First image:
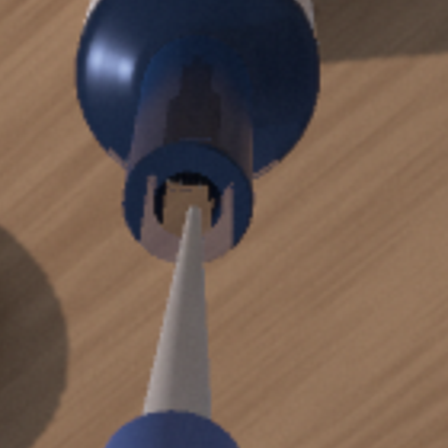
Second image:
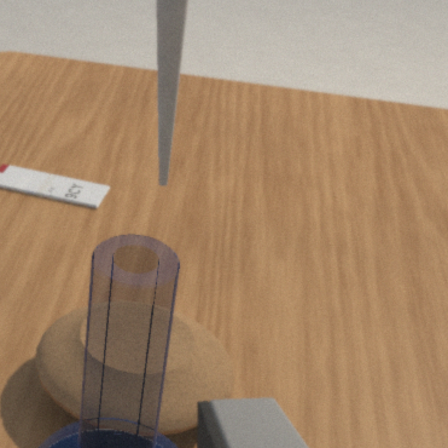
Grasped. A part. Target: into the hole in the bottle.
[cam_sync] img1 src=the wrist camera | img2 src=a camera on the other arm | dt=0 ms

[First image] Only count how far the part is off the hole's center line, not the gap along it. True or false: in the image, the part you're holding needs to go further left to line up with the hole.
True
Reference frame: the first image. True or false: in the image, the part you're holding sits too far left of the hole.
False
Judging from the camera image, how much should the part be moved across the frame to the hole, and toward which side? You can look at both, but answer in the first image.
0.7 mm toward the left
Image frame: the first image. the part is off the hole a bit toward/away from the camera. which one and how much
toward, 5.2 mm
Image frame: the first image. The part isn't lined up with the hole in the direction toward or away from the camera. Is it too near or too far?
Too near
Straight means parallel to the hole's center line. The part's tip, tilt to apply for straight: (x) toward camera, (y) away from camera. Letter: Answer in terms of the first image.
y
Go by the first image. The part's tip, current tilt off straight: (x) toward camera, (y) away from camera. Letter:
x
